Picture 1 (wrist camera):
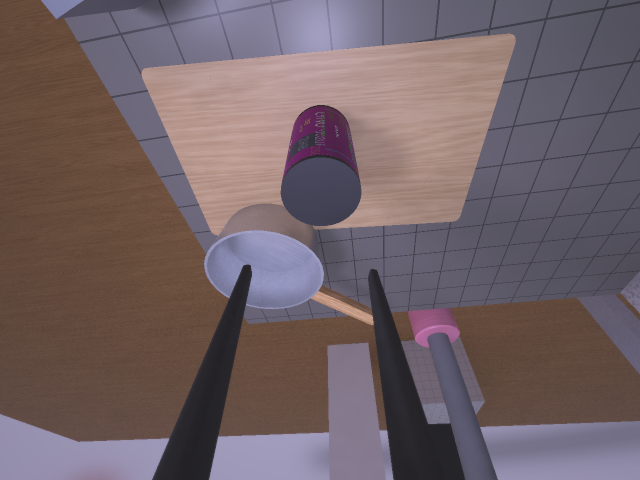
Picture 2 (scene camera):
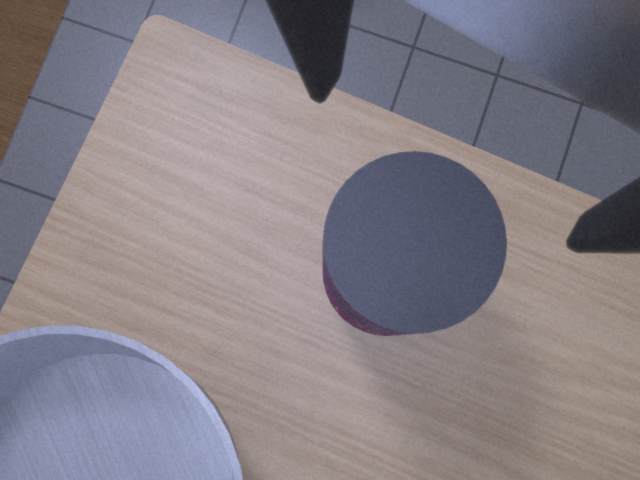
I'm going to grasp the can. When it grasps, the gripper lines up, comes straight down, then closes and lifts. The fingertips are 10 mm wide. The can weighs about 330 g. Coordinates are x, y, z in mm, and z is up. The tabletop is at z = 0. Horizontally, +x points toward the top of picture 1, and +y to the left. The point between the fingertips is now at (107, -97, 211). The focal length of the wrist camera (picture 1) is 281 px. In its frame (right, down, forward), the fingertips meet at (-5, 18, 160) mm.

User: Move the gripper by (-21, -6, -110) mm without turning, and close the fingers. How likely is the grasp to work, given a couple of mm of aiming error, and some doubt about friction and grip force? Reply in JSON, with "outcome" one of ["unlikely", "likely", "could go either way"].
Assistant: {"outcome": "could go either way"}
